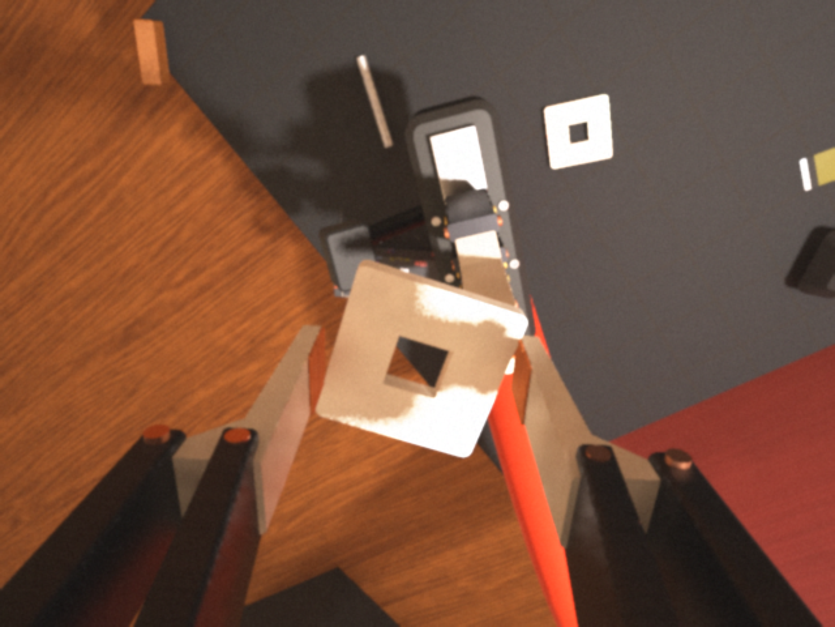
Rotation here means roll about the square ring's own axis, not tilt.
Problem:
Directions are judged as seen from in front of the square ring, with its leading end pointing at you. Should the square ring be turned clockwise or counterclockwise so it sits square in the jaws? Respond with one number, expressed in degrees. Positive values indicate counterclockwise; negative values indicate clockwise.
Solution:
-16
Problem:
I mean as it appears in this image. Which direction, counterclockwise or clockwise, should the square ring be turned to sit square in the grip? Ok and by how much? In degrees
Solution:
Counterclockwise, 16°
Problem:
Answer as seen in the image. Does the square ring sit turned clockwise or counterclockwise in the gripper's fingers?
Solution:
Clockwise
